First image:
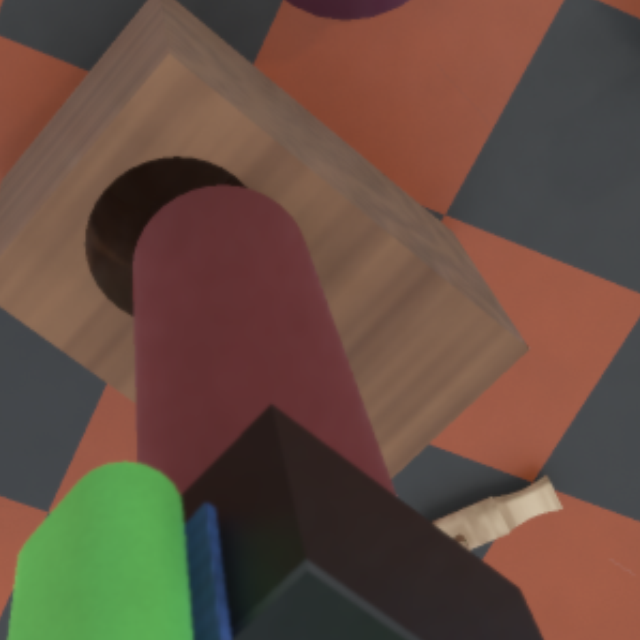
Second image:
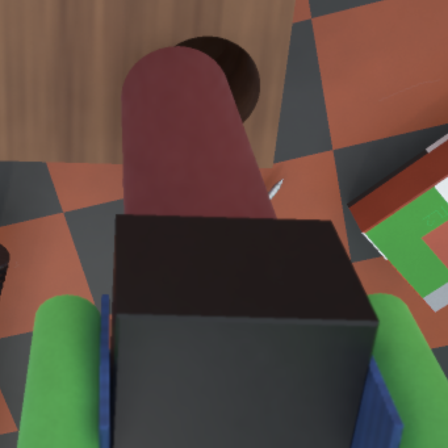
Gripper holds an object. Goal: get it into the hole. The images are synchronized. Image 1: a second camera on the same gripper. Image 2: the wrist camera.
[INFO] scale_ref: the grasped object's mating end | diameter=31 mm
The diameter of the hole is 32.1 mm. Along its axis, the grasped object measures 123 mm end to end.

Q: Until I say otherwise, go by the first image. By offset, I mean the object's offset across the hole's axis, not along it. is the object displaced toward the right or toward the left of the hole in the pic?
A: toward the right
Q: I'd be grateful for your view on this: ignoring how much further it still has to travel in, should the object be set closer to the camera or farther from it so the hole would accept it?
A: closer
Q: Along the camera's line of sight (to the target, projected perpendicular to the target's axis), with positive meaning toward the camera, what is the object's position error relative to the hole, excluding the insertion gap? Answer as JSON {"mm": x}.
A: {"mm": -5}
